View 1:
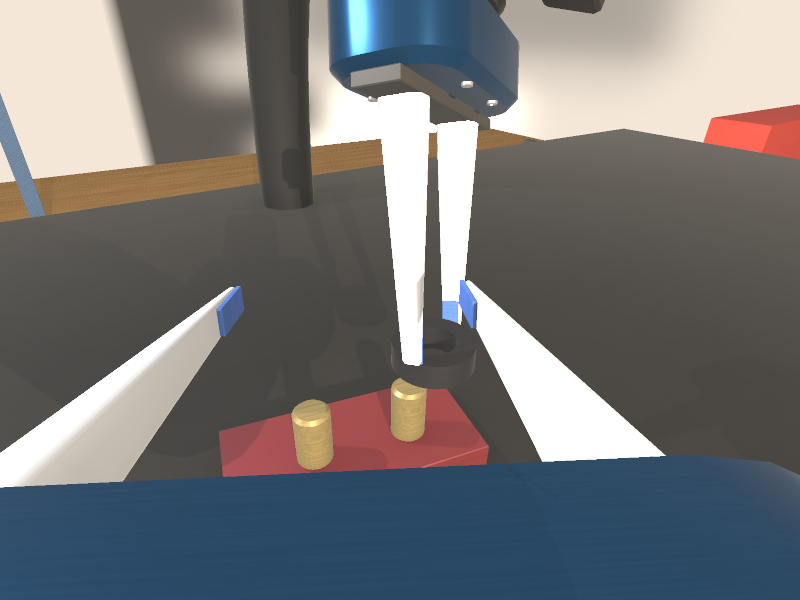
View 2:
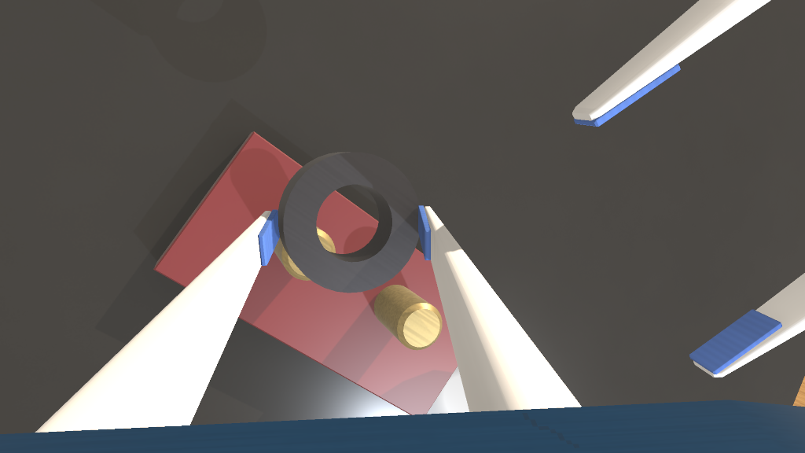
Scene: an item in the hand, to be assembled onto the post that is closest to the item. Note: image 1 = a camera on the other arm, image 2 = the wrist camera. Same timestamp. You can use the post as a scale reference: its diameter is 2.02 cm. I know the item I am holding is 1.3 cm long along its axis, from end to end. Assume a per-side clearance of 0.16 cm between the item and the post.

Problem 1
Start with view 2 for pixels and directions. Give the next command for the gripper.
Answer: Shift the item 6 mm left and 17 mm toward the bottom of the picture. Then slide it straight on.
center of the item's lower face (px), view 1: [432, 362]
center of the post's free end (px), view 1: [409, 385]
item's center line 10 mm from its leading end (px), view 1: [433, 346]
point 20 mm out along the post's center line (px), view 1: [410, 356]
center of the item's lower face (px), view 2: [344, 218]
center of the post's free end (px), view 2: [310, 255]
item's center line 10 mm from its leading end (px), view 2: [352, 222]
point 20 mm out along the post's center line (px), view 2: [320, 266]
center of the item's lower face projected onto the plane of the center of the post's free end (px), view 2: [326, 209]
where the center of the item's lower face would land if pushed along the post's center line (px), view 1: [429, 402]
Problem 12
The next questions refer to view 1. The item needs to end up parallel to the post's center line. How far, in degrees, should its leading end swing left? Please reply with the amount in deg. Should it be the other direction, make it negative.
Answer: 0
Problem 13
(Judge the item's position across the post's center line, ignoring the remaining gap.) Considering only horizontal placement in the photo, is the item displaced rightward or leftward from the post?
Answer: It's displaced rightward.
